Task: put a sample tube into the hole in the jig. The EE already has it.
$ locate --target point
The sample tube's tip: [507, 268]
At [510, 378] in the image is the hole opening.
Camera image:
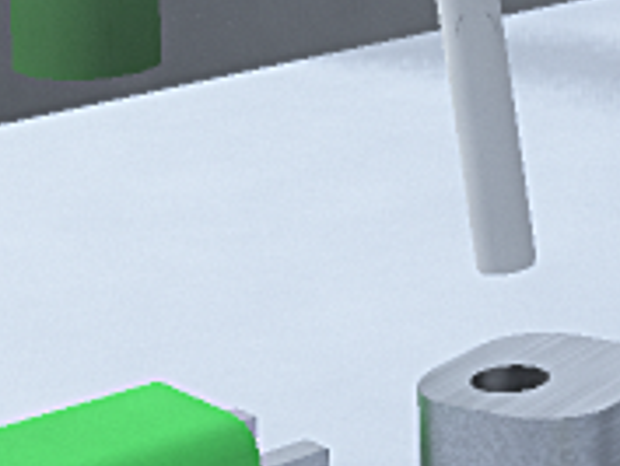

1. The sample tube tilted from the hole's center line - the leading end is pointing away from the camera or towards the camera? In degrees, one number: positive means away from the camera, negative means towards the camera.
-5
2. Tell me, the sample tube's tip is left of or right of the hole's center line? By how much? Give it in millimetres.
0 mm
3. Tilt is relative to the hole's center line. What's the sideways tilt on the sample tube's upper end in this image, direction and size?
Left, 7°
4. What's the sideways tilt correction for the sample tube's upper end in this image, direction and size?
Right, 7°
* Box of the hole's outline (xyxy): [469, 365, 549, 393]
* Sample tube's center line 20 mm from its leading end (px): [488, 137]
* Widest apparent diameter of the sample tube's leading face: 55 px
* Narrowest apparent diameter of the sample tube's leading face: 12 px
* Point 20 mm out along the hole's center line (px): [507, 251]
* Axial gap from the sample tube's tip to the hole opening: 17 mm
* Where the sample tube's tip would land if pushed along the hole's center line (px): [509, 378]
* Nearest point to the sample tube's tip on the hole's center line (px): [507, 268]
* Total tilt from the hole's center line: 8 degrees
